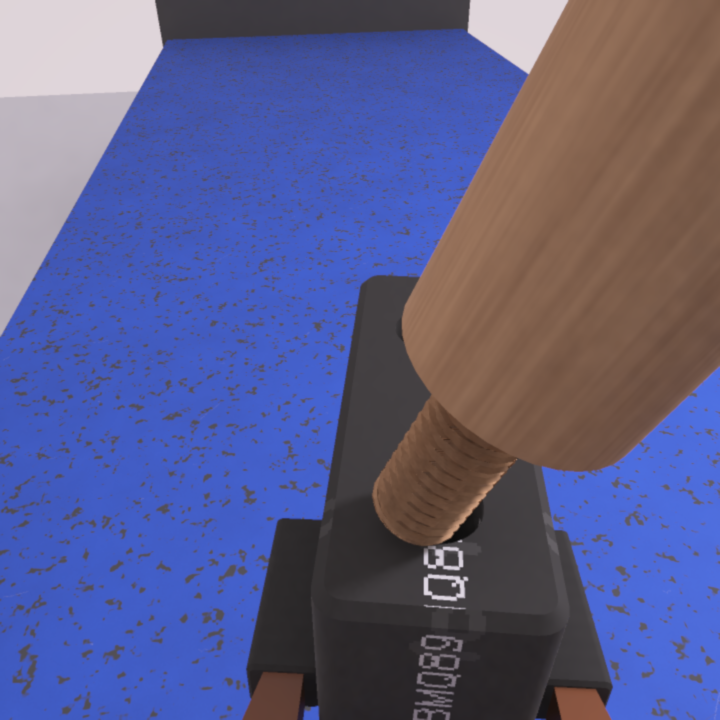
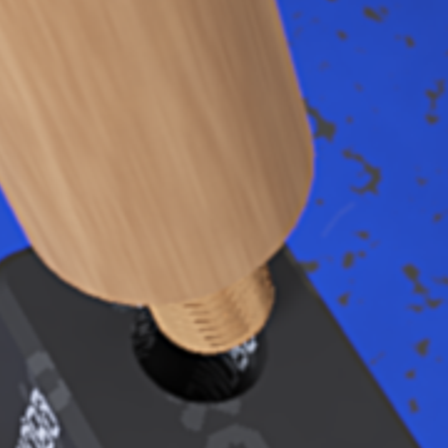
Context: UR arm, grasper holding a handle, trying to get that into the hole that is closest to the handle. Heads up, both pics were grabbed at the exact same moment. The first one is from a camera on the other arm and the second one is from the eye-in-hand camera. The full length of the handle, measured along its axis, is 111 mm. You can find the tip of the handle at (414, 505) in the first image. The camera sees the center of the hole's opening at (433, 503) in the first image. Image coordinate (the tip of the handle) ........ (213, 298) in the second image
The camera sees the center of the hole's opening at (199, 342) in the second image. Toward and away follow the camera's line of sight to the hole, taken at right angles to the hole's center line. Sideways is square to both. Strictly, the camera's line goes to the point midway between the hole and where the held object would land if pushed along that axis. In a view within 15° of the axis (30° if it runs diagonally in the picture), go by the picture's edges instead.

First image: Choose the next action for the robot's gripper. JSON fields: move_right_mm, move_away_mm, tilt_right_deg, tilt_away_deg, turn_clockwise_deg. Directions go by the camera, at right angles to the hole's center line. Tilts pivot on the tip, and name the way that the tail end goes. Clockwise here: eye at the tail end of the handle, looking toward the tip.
{"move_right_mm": 2.0, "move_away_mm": 2.4, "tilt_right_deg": -20, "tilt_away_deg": 6, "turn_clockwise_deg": 0}

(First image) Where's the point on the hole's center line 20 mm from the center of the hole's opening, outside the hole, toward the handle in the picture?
(448, 356)

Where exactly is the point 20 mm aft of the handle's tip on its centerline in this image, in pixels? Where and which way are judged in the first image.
(505, 384)

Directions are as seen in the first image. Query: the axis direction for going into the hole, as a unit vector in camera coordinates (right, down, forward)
[0.00, 0.81, 0.59]

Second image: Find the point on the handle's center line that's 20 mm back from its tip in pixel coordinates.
(168, 186)

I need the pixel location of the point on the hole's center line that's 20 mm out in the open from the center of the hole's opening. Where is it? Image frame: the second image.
(253, 218)

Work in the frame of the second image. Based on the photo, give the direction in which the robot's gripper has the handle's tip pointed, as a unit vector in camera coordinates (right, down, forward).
[0.32, 0.45, 0.84]

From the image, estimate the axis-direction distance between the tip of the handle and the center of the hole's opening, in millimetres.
2

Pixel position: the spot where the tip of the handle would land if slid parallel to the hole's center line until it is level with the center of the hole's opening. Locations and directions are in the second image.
(208, 309)

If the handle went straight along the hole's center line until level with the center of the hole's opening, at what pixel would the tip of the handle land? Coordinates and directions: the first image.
(413, 518)
